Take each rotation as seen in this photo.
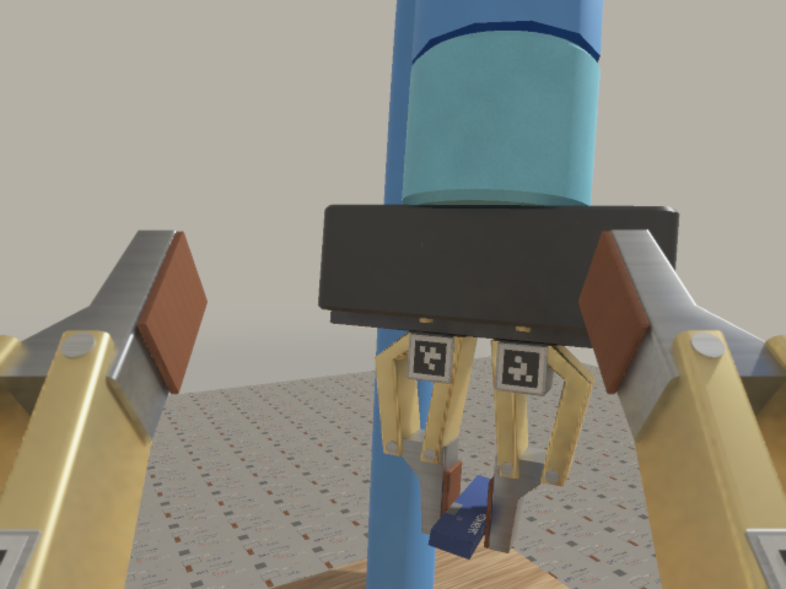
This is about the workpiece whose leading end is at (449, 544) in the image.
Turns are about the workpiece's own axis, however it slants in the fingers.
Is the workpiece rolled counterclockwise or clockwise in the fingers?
clockwise
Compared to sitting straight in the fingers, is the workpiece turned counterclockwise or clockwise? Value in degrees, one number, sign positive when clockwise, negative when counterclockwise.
6
